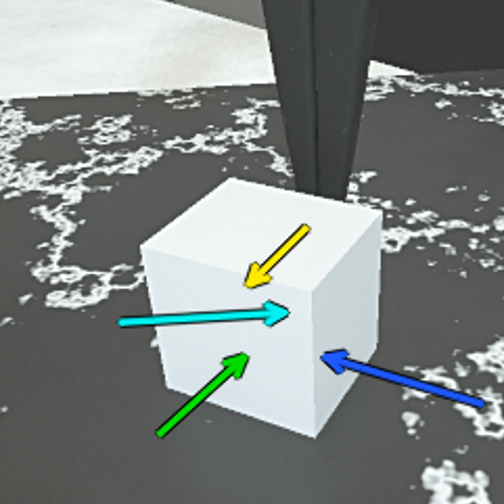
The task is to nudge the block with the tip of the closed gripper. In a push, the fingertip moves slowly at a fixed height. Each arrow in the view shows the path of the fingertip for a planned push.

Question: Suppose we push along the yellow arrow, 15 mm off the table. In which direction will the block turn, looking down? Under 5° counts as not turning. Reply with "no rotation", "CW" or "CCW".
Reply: CCW
